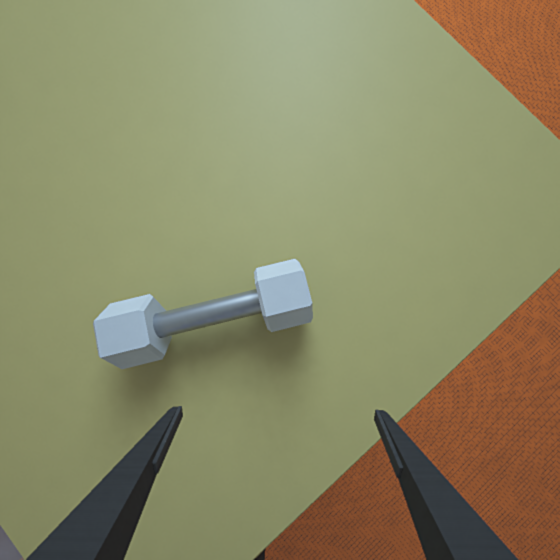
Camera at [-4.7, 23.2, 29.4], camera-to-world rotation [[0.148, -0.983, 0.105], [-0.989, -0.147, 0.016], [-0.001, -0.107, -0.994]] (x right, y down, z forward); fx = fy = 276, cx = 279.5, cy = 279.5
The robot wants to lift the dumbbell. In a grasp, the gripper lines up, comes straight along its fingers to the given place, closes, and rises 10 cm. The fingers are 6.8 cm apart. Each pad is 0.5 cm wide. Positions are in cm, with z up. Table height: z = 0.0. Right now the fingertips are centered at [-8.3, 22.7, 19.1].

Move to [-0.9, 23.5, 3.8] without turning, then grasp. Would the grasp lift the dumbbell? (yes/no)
no
